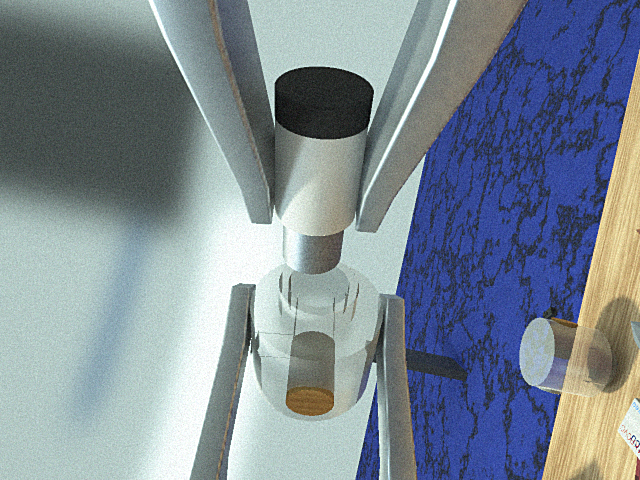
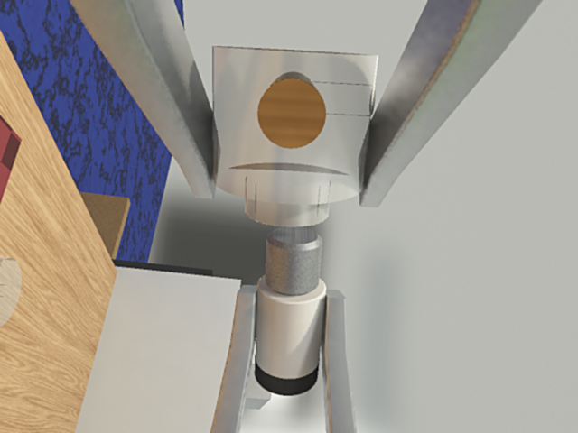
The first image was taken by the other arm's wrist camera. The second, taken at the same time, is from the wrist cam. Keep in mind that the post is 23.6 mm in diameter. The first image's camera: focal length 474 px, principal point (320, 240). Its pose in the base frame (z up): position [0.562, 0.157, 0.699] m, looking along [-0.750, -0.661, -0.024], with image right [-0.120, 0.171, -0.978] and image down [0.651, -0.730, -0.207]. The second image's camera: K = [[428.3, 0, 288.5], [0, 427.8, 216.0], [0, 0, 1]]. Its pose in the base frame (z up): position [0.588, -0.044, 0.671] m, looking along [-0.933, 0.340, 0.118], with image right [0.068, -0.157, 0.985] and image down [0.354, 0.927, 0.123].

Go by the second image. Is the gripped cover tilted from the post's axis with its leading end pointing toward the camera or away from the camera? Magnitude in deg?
0°
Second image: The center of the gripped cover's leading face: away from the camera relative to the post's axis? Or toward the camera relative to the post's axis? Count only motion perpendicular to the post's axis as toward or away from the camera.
toward
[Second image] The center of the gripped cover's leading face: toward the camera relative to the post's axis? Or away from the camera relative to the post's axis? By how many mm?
3.7 mm toward
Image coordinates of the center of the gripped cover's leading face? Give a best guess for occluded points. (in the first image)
(319, 283)
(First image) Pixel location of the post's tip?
(311, 257)
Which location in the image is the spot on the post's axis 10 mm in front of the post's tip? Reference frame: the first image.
(310, 274)
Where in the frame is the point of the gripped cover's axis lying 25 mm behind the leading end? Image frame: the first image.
(315, 321)
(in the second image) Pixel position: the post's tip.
(294, 234)
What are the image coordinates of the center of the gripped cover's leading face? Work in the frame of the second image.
(286, 211)
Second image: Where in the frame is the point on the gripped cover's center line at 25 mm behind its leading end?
(289, 150)
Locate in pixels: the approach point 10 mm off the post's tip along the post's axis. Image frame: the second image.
(296, 212)
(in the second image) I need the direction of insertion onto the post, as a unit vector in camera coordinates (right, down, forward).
[-0.05, 0.93, 0.35]
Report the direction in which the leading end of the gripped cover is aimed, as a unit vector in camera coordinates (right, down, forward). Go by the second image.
[-0.05, 0.93, 0.35]
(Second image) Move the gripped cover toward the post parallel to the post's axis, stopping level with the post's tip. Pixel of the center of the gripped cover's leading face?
(285, 237)
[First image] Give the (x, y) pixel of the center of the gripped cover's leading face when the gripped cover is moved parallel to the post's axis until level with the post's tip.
(321, 264)
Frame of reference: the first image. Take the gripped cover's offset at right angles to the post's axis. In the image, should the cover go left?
Yes
